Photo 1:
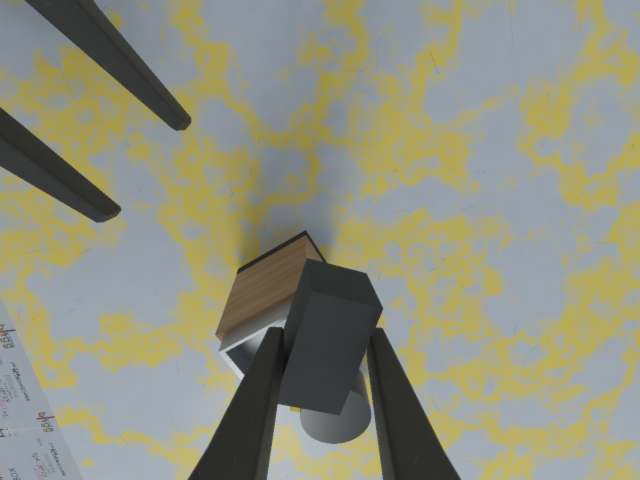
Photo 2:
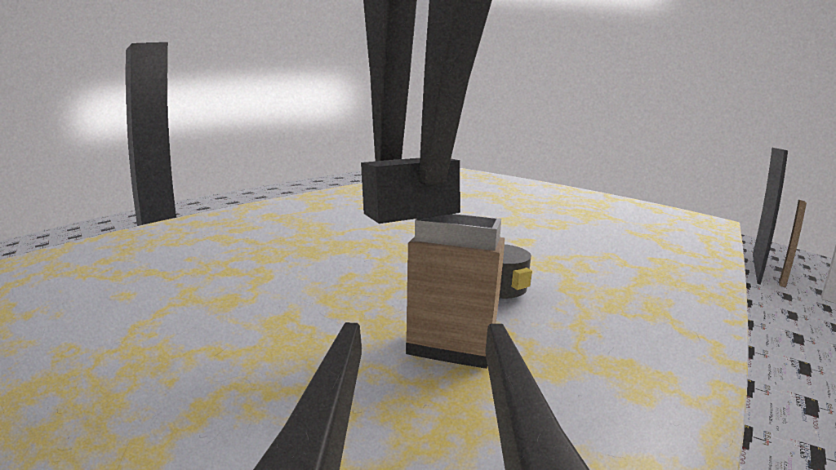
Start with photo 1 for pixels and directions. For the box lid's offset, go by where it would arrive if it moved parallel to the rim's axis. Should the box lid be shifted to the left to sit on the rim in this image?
Yes
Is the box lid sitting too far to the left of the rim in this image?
No
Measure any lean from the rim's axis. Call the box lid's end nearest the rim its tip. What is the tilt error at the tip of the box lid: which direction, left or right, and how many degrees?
Left, 3°
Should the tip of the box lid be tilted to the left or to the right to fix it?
The tip should be tilted to the right.
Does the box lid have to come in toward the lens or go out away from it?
out
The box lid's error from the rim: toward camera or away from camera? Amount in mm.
Toward camera, 21.7 mm.
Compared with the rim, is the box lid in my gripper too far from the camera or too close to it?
It's too close to the camera.
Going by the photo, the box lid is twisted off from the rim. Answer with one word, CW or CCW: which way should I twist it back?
CW
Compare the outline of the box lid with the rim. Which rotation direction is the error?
Counterclockwise
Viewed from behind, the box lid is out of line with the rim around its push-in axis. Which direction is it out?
Counterclockwise
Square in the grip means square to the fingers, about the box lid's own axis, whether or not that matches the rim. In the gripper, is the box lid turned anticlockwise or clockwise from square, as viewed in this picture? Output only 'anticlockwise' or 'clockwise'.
clockwise
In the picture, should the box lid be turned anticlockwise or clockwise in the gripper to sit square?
anticlockwise
